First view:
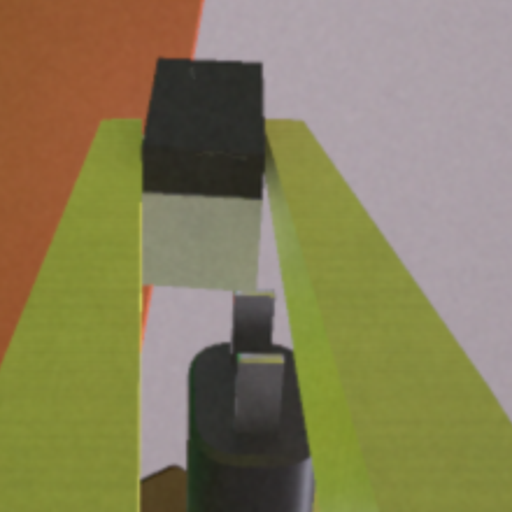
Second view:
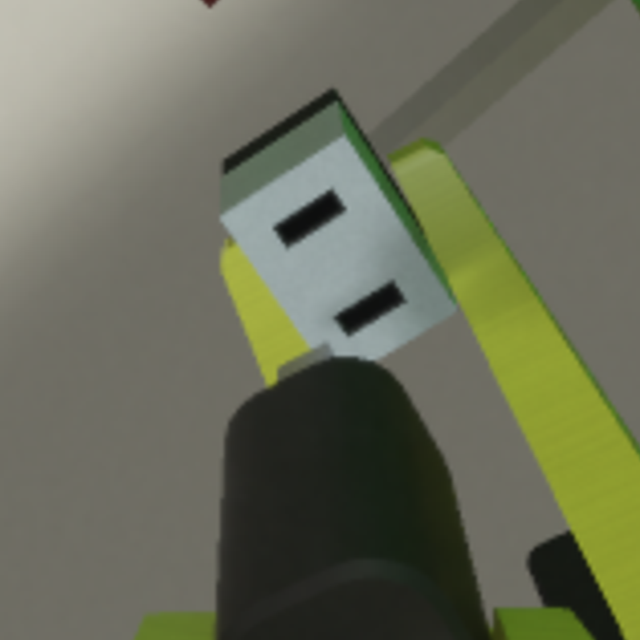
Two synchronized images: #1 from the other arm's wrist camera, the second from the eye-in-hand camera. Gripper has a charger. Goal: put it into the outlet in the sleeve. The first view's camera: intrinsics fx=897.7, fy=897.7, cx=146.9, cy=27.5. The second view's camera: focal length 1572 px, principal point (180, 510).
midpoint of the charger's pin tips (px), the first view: (257, 322)
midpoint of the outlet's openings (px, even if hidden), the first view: (202, 232)
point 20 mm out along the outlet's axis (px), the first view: (199, 327)
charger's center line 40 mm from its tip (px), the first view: (246, 498)
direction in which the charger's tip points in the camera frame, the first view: [-0.01, -0.89, -0.47]
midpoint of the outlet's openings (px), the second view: (340, 264)
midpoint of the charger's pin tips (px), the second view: (332, 404)
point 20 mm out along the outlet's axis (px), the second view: (350, 328)
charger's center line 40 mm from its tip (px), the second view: (349, 581)
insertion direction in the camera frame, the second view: [0.04, -0.46, 0.89]
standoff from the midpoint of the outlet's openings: 6.2 mm
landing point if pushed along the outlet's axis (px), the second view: (329, 382)
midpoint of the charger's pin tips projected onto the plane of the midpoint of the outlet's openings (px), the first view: (259, 289)

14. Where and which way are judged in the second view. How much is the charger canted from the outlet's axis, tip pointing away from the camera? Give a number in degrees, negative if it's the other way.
0.2

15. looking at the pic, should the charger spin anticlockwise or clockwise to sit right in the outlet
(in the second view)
anticlockwise

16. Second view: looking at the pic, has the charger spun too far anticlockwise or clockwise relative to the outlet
clockwise

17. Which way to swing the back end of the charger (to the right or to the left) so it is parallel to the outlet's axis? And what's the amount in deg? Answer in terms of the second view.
right, 0.4 degrees

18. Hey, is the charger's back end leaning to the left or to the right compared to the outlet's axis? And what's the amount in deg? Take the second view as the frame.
left, 0.4 degrees

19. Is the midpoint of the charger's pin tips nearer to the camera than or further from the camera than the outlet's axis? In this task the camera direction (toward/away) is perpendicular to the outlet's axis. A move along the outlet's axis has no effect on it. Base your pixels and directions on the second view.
further

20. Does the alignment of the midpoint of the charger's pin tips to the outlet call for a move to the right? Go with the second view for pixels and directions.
yes

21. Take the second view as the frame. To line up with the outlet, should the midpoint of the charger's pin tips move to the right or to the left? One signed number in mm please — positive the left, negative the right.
-3.0
